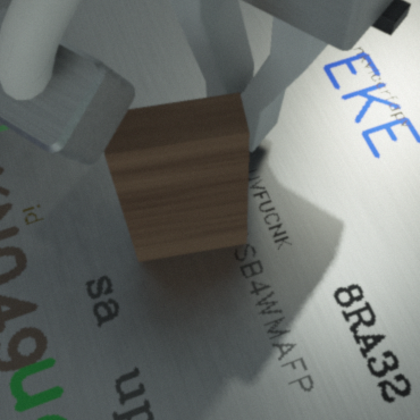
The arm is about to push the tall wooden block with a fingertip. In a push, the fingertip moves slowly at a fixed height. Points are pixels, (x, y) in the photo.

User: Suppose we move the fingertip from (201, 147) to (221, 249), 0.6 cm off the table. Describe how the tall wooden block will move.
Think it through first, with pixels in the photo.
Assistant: In the photo, it goes mostly down.
The center of mass is at (183, 187). Projected to the push's height, it's at (189, 228).
The push's line passes right of the center of mass.
Pushing down, right of the center of mass, turns it clockwise.
Answer: It slides, and turns clockwise by about 45° (seen from above).
